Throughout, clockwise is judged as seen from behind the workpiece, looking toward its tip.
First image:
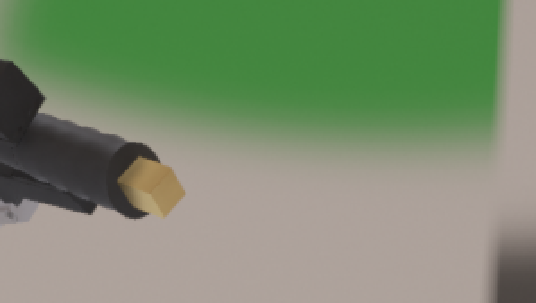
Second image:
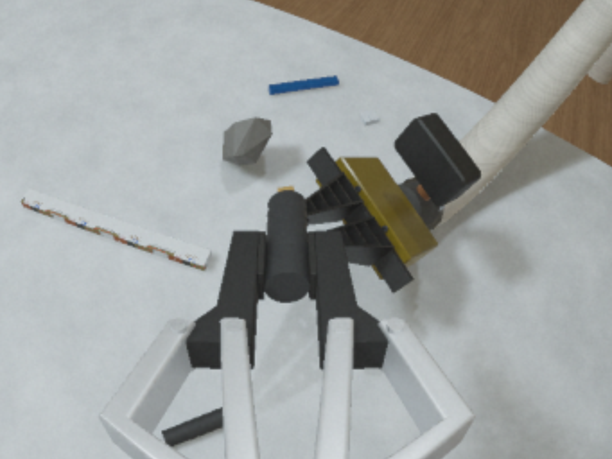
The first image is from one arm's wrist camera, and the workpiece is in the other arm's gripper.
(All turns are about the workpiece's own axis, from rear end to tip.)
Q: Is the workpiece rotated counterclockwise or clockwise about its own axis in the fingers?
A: Counterclockwise
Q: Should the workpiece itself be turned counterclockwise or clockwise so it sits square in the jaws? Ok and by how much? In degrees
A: Clockwise, 10 degrees
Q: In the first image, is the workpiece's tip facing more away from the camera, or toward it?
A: Toward
